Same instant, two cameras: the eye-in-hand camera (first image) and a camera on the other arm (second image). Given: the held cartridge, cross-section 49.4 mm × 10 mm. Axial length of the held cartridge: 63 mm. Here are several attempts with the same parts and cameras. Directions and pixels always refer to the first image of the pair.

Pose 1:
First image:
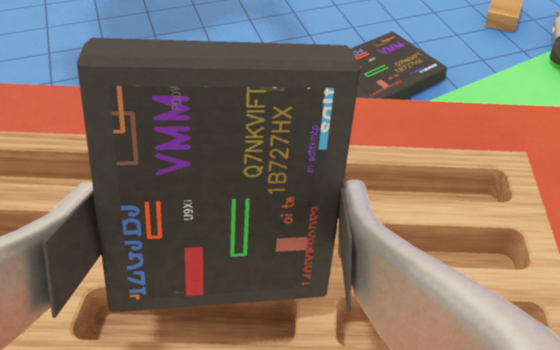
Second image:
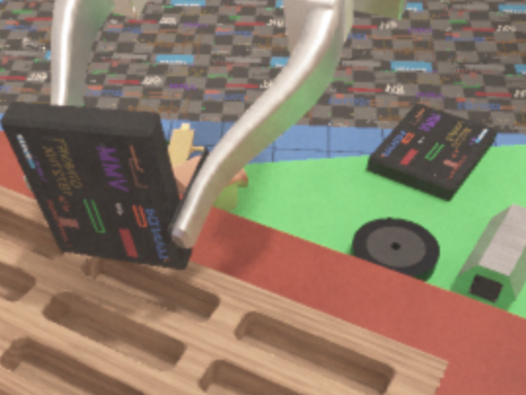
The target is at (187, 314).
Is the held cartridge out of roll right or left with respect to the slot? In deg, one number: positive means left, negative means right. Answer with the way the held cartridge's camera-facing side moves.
-11

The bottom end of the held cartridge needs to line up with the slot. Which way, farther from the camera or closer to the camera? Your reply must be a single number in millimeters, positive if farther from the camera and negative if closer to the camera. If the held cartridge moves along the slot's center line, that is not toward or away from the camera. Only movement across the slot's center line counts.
3.6

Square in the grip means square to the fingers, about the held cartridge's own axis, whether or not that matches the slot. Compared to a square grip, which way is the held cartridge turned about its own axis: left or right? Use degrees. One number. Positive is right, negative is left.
8

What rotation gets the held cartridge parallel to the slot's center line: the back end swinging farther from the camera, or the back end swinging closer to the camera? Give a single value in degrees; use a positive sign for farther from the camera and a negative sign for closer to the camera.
-7

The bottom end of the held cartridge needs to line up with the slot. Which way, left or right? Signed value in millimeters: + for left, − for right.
8.8

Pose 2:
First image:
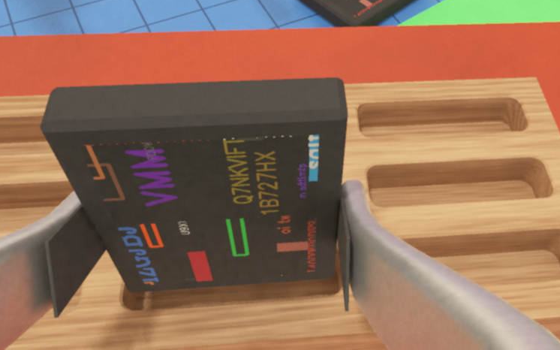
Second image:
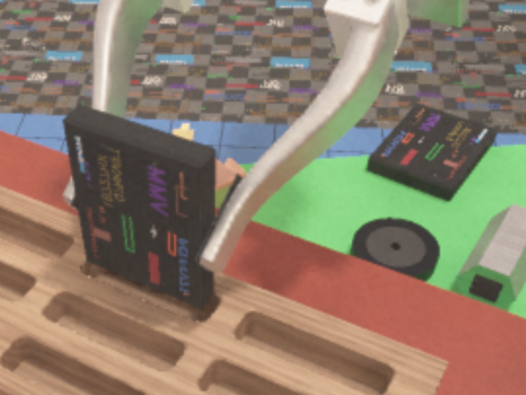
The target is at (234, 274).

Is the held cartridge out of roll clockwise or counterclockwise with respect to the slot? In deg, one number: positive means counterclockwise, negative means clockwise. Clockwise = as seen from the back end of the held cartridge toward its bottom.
0

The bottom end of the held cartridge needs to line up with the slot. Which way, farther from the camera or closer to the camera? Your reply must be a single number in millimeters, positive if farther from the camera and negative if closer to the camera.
0.0

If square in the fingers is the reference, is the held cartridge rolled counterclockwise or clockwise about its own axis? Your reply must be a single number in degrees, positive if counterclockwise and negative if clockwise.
3

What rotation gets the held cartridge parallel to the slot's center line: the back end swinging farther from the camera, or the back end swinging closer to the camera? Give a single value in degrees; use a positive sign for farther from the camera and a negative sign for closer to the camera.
0

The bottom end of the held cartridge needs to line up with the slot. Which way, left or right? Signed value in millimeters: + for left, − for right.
0.0

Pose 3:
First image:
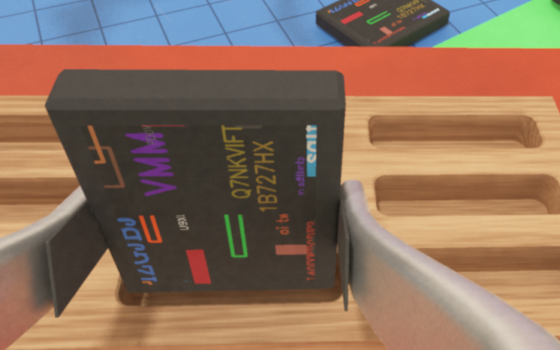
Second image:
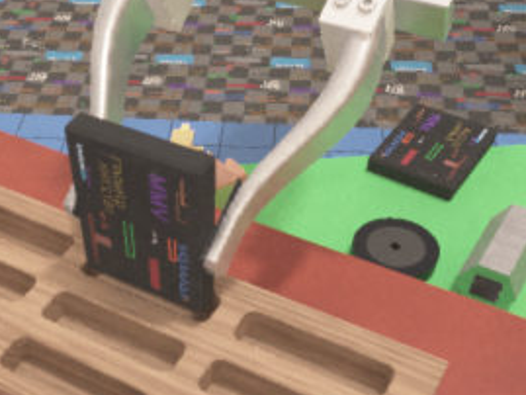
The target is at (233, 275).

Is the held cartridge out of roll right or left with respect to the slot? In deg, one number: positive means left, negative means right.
0

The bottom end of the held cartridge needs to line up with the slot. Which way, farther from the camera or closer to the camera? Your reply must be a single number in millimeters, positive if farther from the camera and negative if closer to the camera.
0.0

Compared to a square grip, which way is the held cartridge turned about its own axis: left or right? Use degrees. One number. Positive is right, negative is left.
0

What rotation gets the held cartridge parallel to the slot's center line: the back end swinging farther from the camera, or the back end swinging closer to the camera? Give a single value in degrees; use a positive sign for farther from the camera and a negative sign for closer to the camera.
0

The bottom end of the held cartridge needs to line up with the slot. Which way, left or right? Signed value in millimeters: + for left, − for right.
0.0
